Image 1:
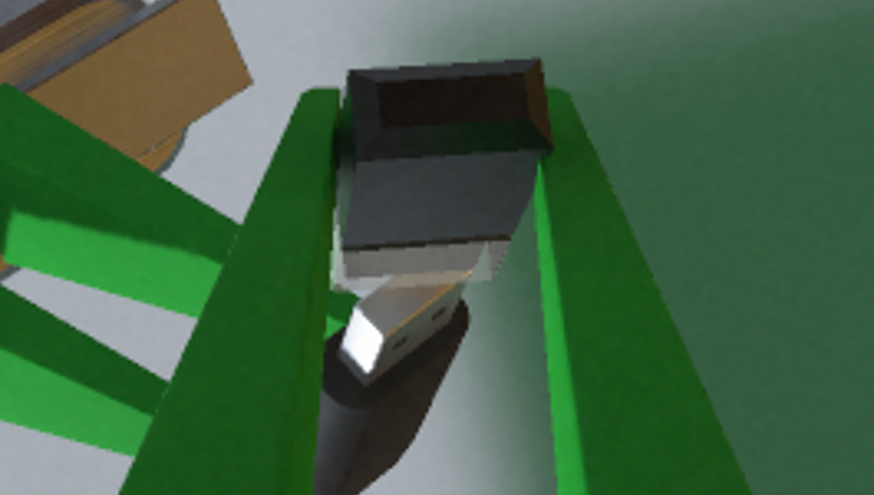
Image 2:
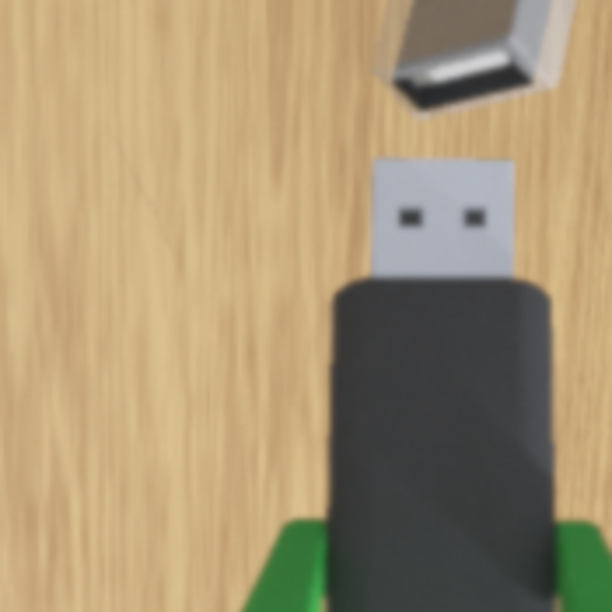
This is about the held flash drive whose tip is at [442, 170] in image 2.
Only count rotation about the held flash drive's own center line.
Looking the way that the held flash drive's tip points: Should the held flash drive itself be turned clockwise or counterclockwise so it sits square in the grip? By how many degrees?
0°
